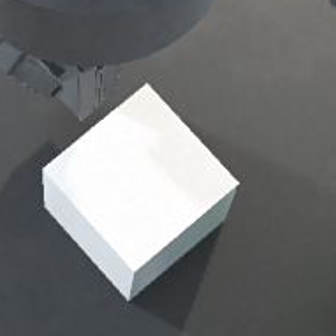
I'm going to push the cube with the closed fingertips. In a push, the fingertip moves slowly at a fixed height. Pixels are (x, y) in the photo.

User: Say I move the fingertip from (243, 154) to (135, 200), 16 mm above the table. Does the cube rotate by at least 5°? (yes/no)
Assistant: no
